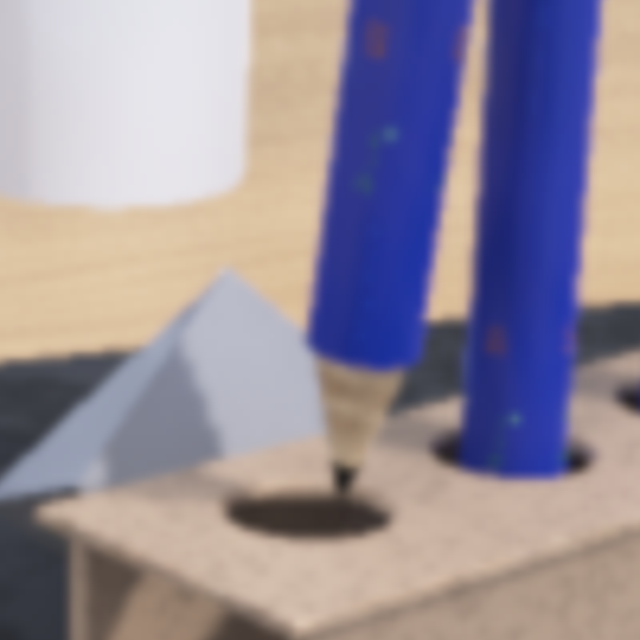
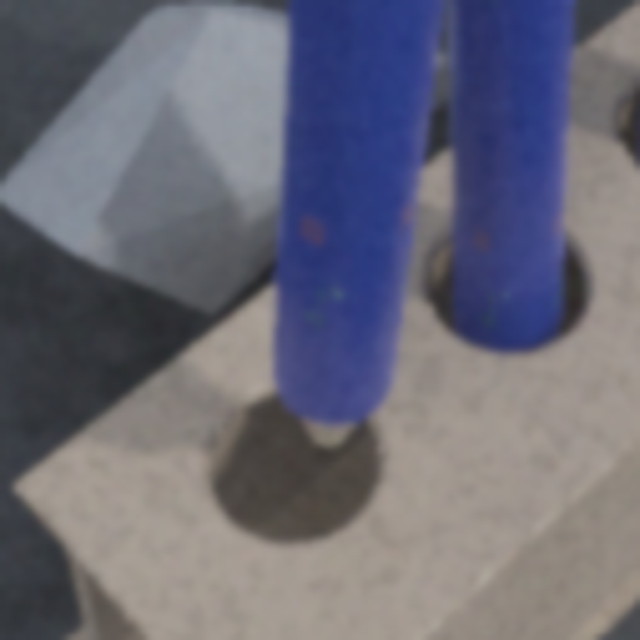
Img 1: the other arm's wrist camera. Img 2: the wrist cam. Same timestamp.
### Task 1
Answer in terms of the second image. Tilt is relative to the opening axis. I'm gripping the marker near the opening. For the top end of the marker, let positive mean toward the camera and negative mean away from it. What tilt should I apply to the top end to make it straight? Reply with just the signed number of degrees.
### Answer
-5

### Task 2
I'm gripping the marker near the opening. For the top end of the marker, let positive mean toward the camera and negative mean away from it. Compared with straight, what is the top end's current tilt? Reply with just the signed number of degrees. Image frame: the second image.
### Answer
5

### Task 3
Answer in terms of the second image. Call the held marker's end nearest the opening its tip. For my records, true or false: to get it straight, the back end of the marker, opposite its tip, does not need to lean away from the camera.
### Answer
False

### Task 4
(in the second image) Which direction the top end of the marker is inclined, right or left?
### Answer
It is inclined to the right.

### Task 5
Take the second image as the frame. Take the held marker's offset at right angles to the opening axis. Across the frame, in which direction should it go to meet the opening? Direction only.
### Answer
left
